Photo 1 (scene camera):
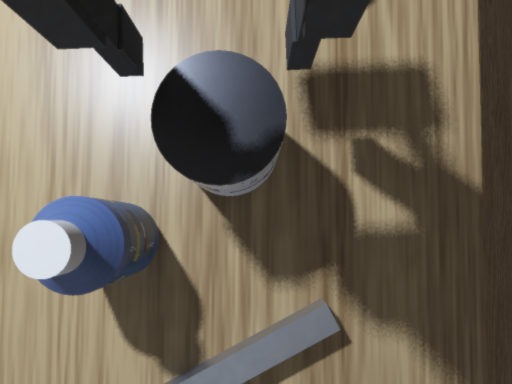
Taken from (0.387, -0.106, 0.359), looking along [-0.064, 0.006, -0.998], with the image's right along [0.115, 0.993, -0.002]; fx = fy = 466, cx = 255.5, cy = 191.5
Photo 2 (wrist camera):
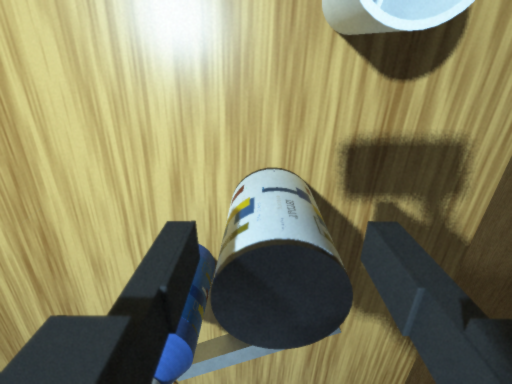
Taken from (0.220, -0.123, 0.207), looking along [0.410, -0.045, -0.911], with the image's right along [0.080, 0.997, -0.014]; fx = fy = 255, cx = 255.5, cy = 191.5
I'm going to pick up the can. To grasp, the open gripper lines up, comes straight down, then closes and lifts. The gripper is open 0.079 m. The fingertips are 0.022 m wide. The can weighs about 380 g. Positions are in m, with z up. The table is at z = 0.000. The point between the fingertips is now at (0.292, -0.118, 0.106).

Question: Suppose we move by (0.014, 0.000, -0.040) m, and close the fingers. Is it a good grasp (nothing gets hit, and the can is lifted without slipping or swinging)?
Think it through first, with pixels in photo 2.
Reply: Open fingertips: (215, 222) and (338, 222)
Their height above the table: 0.066 m
Way in: clear.
The fingers overlap it by 0.044 m from their tips.
Width at the pads: 0.069 m
Once gripped, the pads press on it about 20° from head-on.
Weight: about 380 g
Center of mass: (275, 241), 0.023 m horizontally from the middle of where it's gripped
The pads can hold that.
Answer: Yes
